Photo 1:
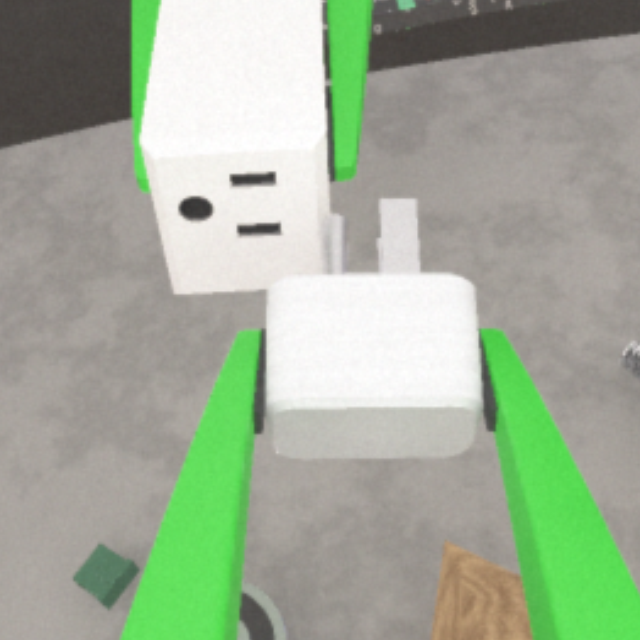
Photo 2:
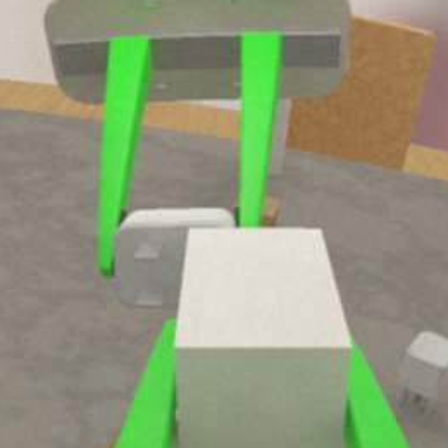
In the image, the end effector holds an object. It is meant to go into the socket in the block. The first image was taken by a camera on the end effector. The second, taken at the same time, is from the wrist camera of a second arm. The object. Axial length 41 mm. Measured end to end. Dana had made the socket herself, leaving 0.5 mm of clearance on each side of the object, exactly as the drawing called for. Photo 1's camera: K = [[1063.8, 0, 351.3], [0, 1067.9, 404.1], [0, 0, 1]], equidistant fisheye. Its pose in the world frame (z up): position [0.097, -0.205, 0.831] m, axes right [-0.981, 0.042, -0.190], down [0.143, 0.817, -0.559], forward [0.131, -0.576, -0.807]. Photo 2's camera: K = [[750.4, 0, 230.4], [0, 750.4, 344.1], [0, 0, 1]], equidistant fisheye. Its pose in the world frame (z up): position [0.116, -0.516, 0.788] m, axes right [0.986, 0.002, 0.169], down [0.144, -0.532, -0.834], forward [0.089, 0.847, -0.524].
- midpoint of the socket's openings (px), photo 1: (228, 207)
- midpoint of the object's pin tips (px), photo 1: (367, 219)
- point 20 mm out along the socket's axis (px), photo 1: (224, 290)
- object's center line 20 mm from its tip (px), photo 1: (370, 318)
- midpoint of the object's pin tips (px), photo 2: (166, 281)
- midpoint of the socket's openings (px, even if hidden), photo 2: (262, 280)
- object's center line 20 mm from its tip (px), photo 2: (174, 264)
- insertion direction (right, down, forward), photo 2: [0.00, 0.52, -0.85]
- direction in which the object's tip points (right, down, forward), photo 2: [-0.03, 0.34, -0.94]
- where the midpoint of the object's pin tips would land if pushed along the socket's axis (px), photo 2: (165, 287)
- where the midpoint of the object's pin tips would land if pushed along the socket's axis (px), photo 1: (366, 207)
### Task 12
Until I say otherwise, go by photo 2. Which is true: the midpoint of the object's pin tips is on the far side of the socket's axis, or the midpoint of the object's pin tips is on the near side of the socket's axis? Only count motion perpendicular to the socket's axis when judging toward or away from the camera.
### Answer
far side
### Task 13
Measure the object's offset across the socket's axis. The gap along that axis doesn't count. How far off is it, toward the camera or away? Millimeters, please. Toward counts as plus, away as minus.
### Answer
-3.2 mm
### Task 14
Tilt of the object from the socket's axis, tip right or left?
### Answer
left
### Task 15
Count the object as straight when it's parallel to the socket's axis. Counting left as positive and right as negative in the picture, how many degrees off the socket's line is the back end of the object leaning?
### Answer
-2°
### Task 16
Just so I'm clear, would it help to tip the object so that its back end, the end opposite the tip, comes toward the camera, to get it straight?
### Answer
Yes
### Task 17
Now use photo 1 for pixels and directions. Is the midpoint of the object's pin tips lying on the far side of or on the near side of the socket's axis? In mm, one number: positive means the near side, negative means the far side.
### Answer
-0.7
